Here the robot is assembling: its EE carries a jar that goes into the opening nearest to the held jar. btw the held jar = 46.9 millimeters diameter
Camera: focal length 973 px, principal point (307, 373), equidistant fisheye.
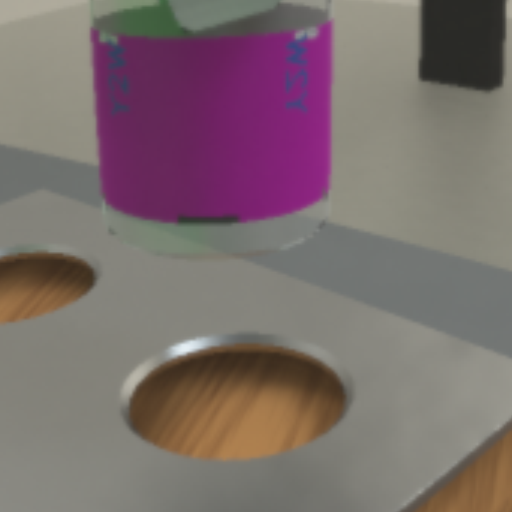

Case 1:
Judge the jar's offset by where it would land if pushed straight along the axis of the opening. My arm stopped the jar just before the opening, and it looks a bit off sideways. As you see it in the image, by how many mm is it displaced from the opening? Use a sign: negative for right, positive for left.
+1.7 mm
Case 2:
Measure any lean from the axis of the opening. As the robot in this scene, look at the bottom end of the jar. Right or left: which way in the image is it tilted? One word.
left
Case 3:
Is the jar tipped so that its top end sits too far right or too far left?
right
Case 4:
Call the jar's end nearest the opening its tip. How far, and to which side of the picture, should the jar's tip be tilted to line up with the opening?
2° to the right
